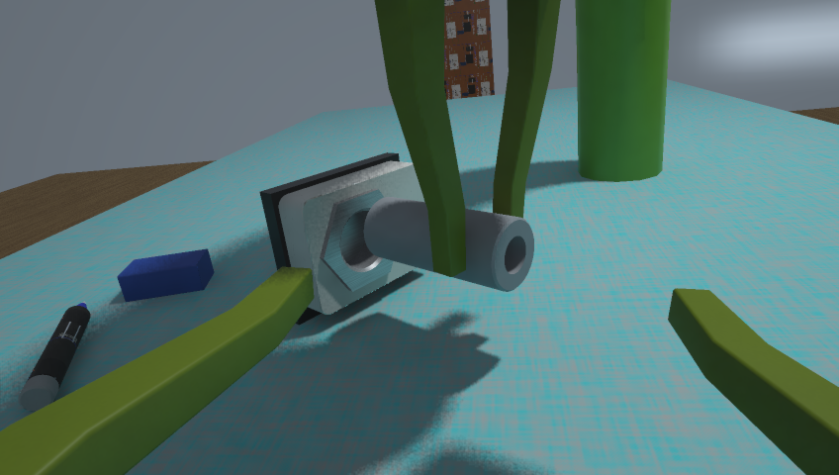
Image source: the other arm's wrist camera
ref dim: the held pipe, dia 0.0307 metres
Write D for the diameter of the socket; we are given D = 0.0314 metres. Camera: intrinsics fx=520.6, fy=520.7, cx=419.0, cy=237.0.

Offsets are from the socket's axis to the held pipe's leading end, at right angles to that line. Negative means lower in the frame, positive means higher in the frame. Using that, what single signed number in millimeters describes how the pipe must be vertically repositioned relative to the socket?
-9.0 mm
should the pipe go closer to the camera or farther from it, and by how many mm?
farther from the camera, 5.3 mm
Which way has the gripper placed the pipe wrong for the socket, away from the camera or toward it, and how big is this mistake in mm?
Toward the camera, 5.3 mm.
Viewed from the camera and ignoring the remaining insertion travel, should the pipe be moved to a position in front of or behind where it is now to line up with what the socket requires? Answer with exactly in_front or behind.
behind
